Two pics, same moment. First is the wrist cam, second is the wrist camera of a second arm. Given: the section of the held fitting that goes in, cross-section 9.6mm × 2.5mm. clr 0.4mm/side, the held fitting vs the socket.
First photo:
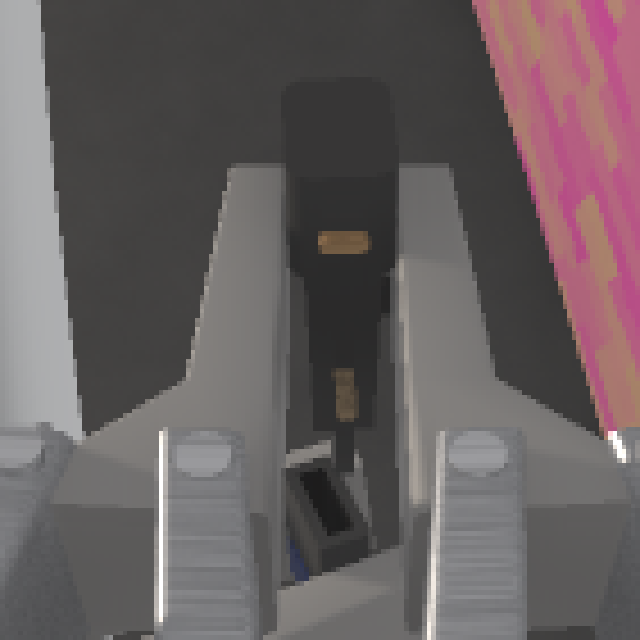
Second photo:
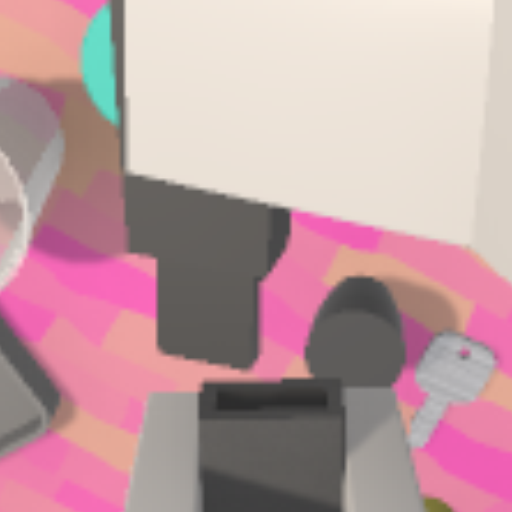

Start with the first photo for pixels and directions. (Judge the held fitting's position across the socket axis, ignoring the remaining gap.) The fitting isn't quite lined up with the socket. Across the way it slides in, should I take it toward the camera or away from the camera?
toward
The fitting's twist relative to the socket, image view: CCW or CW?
CW
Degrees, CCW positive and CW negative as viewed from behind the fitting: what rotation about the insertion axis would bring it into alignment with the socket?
19°
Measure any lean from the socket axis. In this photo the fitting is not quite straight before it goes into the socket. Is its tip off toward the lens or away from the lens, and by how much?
Away from the lens, 2°
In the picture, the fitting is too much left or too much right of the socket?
Too much right
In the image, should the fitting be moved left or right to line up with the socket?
Left
